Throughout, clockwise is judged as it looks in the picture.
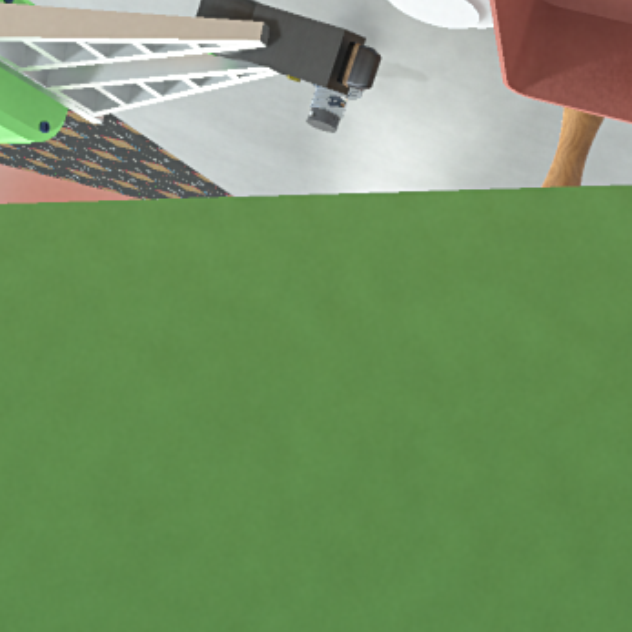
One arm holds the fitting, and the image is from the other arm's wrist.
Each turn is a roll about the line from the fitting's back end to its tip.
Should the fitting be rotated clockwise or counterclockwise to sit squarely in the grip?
Clockwise
